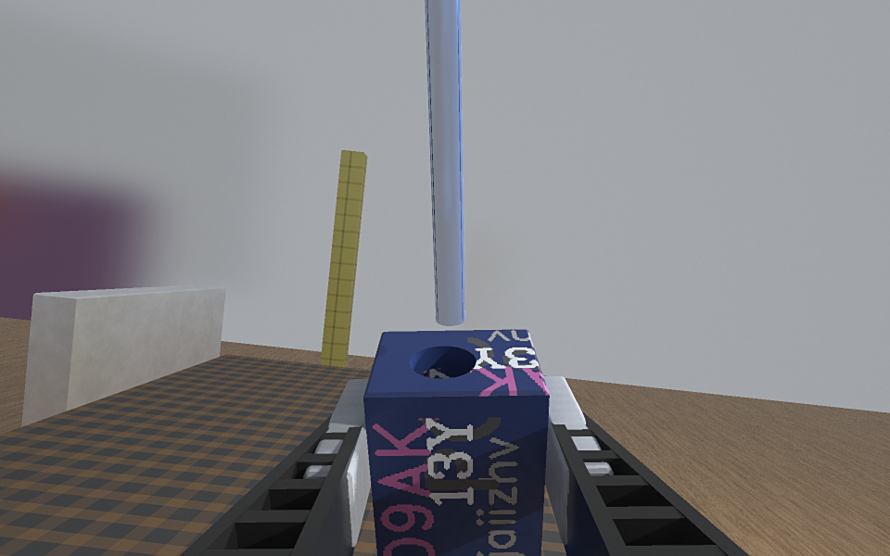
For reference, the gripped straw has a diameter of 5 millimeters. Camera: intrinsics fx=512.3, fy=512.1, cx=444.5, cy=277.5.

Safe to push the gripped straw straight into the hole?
Yes. It's lined up and straight, so slide it straight in.
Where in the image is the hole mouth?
[443, 361]
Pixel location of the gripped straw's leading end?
[450, 319]
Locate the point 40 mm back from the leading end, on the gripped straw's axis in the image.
[444, 70]
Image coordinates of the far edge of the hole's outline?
[442, 346]
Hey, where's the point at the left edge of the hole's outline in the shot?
[409, 362]
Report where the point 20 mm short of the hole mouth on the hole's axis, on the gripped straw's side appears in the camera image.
[440, 253]
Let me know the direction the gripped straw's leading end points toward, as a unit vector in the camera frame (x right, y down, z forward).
[0.03, 0.94, 0.34]
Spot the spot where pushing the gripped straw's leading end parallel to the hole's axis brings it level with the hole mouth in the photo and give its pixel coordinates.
[451, 360]
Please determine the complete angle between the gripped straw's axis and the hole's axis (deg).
0.2 degrees
